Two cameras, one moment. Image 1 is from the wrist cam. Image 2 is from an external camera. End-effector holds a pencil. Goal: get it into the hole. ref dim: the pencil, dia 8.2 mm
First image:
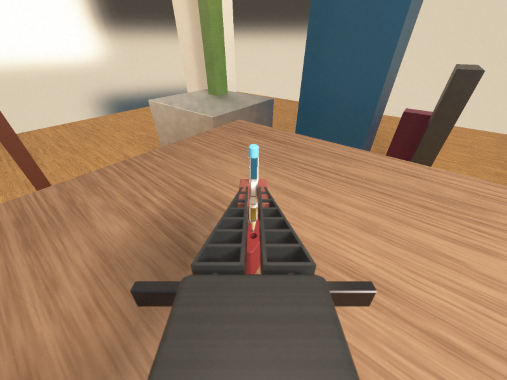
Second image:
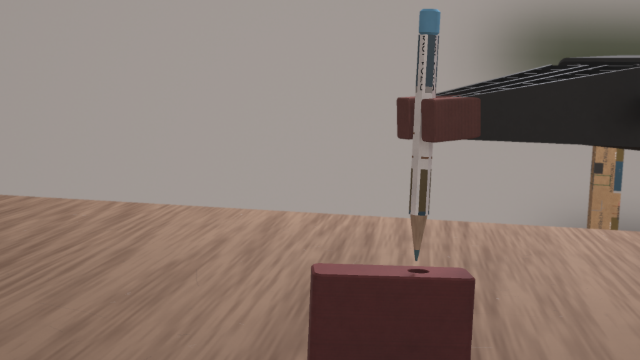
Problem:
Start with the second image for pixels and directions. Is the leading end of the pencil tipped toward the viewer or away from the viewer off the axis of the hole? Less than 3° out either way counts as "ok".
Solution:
ok
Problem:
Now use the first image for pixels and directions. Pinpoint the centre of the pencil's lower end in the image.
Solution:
[253, 232]
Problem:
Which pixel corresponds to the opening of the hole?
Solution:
[253, 235]
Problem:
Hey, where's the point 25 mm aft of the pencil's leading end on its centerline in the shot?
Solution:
[253, 215]
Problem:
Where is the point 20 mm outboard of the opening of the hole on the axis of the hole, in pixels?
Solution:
[253, 222]
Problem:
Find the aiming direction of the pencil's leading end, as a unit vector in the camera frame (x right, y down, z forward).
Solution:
[-0.01, 0.81, 0.58]
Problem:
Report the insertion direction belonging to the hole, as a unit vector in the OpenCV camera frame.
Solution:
[0.00, 0.82, 0.58]
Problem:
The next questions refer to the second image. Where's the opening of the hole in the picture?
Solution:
[418, 270]
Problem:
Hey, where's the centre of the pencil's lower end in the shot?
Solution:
[416, 261]
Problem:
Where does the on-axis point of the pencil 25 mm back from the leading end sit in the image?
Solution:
[419, 199]
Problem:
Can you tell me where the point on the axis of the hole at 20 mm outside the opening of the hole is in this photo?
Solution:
[420, 222]
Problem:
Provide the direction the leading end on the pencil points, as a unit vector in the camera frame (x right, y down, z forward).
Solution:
[-0.05, 0.99, 0.10]
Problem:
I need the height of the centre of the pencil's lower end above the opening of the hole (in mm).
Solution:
4.1
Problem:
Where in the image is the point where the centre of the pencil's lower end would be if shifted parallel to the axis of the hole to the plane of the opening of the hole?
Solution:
[415, 271]
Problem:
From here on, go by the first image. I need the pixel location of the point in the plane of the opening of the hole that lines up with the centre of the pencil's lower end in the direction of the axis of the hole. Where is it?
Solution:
[253, 234]
